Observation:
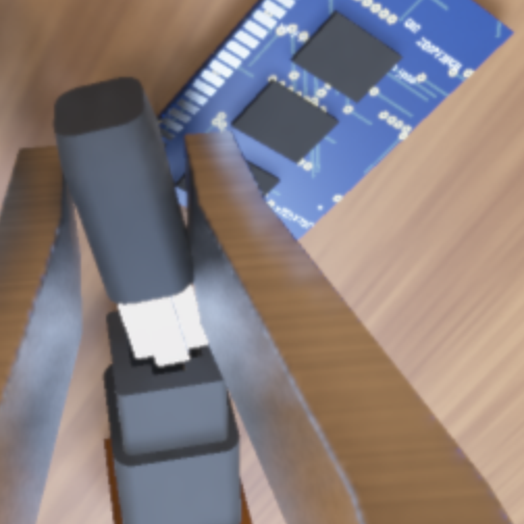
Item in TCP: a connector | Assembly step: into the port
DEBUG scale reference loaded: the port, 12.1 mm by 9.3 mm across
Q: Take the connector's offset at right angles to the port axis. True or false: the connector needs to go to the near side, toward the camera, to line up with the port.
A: False
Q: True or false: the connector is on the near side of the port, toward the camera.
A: True
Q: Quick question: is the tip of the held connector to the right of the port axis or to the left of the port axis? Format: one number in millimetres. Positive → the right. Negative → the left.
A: 1.3
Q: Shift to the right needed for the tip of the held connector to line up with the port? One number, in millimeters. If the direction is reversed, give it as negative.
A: -1.3
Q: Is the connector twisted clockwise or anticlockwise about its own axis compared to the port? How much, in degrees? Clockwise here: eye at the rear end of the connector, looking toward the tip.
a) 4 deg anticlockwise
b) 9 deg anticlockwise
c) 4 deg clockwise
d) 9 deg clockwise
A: c
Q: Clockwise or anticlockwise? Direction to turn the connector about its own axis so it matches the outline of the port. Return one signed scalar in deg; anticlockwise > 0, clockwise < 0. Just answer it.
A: 4
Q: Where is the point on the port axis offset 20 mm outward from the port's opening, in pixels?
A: [156, 259]
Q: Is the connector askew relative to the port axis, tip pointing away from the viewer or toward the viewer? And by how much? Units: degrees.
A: toward, 1 deg
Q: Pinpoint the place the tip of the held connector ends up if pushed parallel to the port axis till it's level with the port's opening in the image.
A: [172, 356]
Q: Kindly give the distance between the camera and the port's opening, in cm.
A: 14.9 cm
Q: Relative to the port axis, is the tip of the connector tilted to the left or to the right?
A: right
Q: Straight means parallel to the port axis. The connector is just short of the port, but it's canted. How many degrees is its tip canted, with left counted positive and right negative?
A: -9°
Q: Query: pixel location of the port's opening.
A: [163, 344]
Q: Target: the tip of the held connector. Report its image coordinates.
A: [170, 335]
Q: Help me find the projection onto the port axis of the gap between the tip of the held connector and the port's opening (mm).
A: 5.2 mm
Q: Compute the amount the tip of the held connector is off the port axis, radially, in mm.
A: 2.9 mm
